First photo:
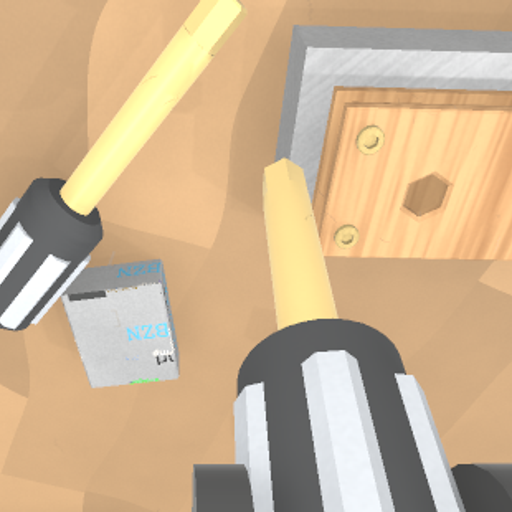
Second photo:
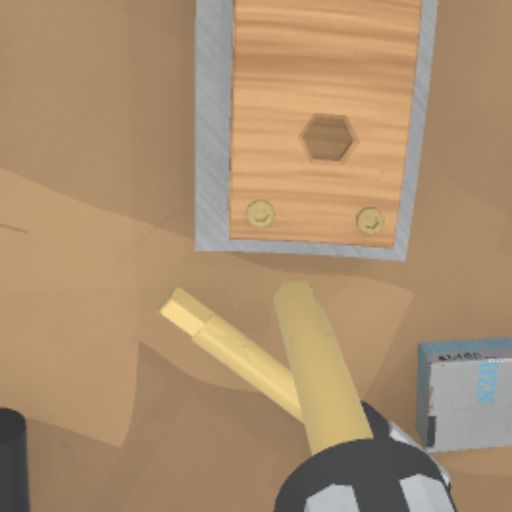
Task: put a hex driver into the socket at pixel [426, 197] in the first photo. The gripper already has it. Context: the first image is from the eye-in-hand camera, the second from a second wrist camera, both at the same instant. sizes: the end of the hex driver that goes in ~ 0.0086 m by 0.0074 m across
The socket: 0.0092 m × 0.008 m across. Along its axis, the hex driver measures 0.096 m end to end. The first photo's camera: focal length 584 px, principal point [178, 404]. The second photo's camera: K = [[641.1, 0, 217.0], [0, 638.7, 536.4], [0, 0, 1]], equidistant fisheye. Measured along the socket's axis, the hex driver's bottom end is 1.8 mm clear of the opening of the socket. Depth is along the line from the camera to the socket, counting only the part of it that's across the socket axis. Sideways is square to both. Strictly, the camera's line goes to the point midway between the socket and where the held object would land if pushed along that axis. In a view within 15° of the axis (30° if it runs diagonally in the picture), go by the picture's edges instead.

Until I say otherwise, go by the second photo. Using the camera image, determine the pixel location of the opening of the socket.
[328, 139]
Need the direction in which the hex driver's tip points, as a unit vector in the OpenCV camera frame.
[-0.04, -0.72, 0.69]
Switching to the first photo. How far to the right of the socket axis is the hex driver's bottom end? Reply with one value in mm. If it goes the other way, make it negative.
-22.3
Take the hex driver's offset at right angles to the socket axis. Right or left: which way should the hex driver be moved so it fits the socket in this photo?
right
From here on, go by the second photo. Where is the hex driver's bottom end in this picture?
[294, 297]
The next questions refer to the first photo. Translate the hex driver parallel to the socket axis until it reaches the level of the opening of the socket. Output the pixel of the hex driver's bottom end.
[280, 174]
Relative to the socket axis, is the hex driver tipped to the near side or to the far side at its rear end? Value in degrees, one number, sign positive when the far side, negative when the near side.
0.6
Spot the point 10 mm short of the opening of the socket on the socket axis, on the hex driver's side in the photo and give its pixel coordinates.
[442, 220]
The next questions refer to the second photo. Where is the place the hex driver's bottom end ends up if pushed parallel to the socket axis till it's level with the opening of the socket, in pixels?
[293, 293]
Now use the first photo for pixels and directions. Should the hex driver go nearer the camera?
No
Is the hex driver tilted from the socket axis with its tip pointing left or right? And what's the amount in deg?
Right, 3.3°
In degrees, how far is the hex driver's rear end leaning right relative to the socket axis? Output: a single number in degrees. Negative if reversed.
-3.3
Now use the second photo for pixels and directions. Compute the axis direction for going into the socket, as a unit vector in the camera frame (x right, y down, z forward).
[0.00, -0.70, 0.72]
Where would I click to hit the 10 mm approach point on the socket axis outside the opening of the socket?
[338, 148]
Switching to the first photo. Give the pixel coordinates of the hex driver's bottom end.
[281, 177]
